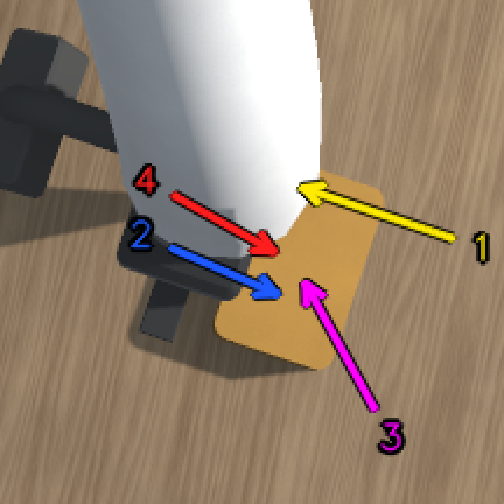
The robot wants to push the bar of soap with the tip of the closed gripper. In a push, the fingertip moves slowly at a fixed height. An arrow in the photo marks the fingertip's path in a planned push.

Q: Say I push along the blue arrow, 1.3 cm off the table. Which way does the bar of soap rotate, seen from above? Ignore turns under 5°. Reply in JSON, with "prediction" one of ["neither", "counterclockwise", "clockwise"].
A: {"prediction": "counterclockwise"}
